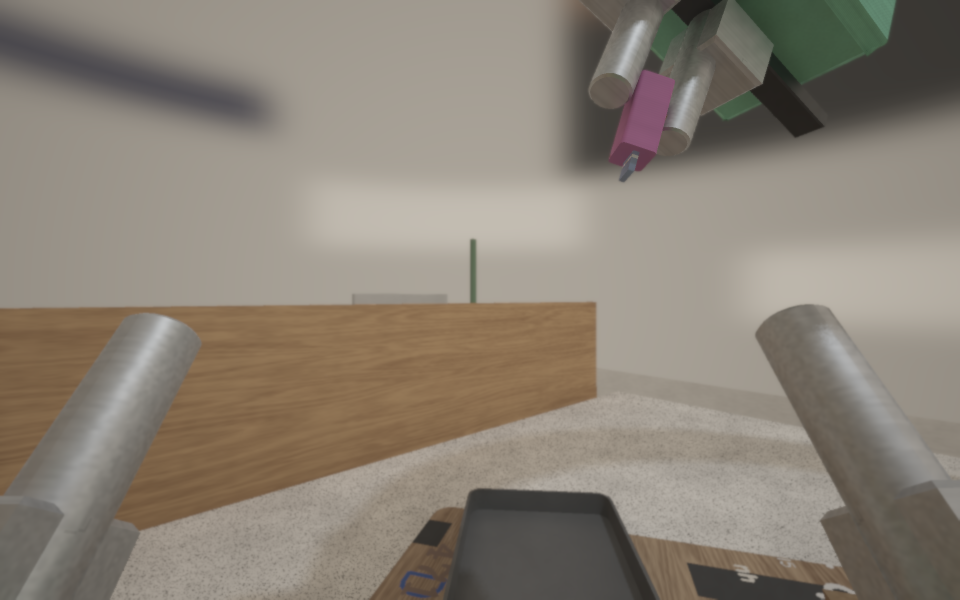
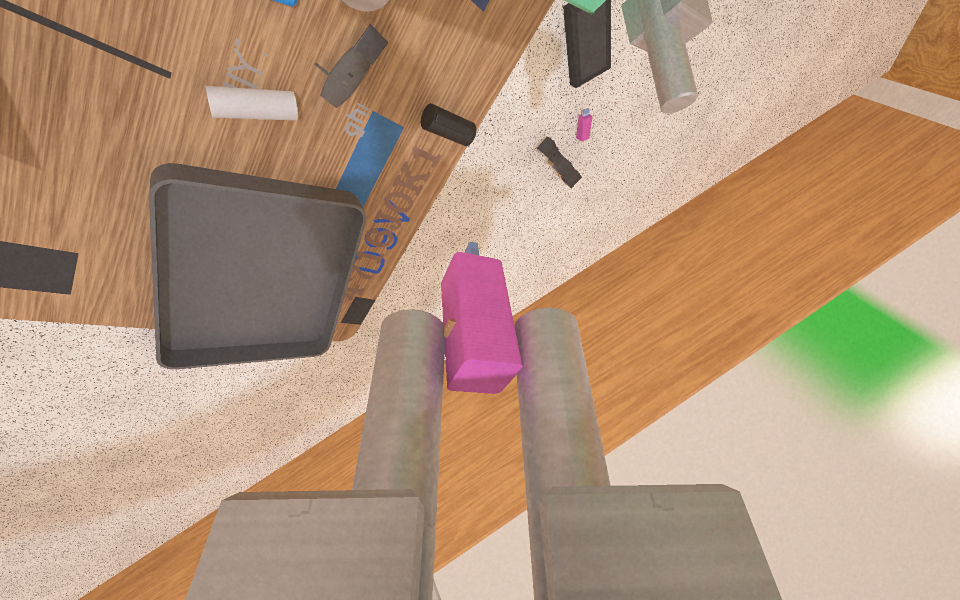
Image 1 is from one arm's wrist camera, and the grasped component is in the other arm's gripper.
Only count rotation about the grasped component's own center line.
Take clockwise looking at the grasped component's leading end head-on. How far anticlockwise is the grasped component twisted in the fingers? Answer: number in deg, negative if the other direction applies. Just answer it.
22
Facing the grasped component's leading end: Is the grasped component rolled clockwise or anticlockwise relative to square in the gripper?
anticlockwise
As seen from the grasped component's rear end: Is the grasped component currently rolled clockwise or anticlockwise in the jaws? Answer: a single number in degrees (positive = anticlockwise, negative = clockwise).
-22
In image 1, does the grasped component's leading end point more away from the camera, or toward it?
toward
